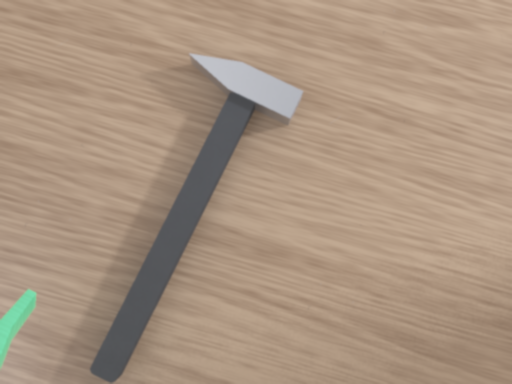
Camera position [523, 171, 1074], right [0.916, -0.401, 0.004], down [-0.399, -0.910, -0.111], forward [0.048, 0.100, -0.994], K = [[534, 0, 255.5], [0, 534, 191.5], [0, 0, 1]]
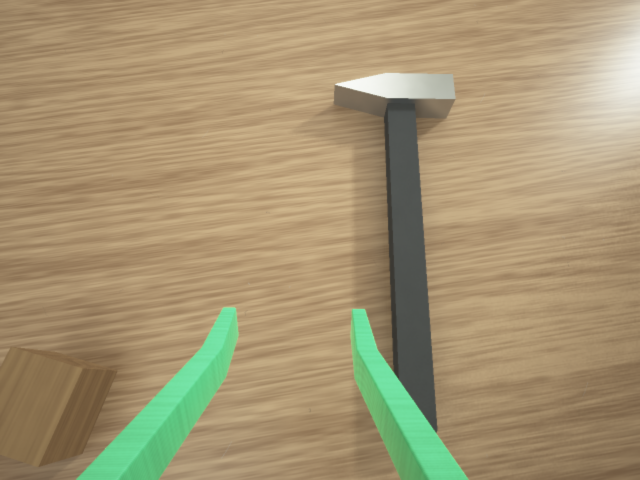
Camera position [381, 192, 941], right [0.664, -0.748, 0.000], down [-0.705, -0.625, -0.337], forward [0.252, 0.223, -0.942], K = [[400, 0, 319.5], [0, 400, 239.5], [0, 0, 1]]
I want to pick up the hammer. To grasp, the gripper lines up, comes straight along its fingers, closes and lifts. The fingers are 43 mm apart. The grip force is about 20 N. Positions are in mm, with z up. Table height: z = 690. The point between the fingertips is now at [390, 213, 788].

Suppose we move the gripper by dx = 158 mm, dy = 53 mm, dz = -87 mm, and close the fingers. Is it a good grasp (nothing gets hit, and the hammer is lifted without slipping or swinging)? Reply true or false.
true
